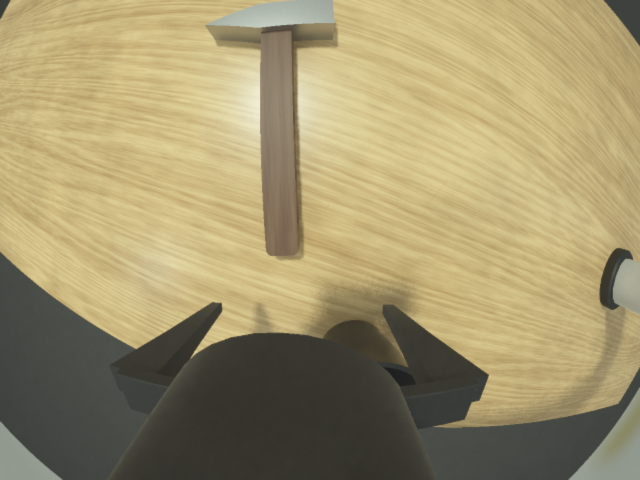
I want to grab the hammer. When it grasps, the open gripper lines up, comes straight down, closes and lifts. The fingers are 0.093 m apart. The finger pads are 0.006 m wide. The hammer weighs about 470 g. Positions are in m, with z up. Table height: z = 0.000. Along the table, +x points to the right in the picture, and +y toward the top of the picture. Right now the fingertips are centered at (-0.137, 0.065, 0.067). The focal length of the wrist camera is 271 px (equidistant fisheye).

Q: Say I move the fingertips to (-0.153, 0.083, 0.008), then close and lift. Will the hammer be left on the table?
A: Yes

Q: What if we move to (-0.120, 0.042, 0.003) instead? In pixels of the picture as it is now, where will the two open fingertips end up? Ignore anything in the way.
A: (270, 301) and (382, 301)

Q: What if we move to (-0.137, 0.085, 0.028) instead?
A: (237, 257) and (371, 258)
